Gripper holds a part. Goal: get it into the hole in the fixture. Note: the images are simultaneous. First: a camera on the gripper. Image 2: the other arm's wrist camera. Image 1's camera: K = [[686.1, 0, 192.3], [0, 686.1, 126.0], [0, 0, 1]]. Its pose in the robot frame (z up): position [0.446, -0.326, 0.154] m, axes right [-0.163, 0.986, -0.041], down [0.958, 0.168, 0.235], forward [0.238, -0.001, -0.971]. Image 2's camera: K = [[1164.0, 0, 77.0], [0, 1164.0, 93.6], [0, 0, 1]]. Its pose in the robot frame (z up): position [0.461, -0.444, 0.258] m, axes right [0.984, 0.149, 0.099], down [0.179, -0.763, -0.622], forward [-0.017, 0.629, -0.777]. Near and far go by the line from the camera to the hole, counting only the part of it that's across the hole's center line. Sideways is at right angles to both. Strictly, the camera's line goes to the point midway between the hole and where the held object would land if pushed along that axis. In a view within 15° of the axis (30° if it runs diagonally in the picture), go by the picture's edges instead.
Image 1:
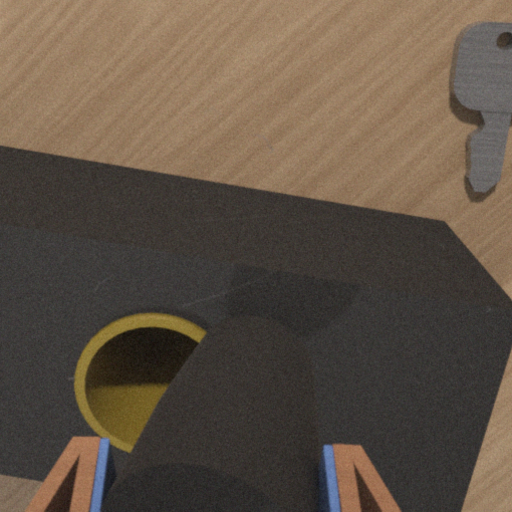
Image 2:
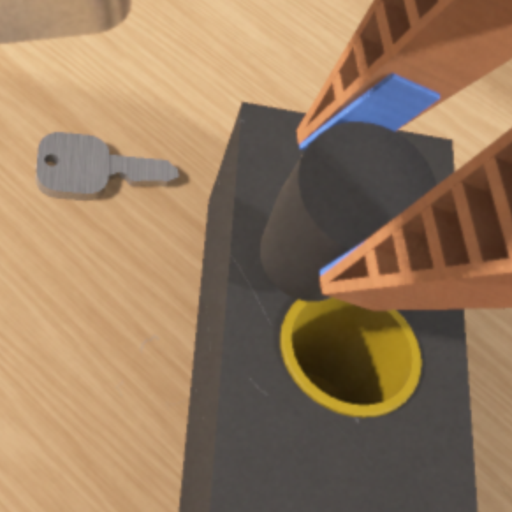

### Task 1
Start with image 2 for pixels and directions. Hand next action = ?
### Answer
Tilt the part's rear end 7 degrees to the left and 10 degrees further from the camera, pivoting on its tip. Shift the part 16.8 mm to the right and 10.2 mm nearer to the camera. Then slide it straight in.
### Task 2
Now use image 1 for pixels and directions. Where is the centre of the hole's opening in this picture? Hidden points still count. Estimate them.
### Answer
[153, 389]
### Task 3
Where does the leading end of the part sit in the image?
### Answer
[254, 369]
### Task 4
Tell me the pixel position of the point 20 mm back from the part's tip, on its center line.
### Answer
[231, 451]
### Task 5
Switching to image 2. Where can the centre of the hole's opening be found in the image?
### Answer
[351, 347]
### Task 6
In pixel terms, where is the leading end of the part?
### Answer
[306, 255]
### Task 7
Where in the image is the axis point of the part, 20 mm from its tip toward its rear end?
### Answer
[336, 222]
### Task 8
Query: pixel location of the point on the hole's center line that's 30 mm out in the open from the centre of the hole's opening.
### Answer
[397, 274]
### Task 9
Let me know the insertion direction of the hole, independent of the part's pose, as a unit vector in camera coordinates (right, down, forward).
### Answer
[-0.10, 0.62, 0.78]
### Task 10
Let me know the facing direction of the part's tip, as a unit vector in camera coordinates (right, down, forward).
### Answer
[-0.12, 0.45, 0.89]
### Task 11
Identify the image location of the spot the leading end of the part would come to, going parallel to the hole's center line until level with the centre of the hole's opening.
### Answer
[299, 270]
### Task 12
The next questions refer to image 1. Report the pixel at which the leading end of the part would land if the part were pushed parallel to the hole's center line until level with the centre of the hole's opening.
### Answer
[252, 349]
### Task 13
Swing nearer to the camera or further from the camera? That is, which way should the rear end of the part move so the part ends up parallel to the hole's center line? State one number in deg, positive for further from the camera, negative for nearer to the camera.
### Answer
-1
